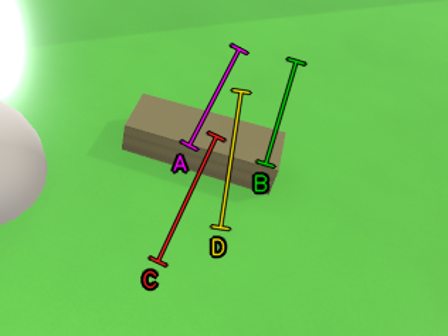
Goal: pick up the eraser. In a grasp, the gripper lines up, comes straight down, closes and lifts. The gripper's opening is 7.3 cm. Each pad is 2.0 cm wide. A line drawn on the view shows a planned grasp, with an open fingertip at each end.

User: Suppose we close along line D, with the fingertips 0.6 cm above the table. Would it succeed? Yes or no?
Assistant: Yes
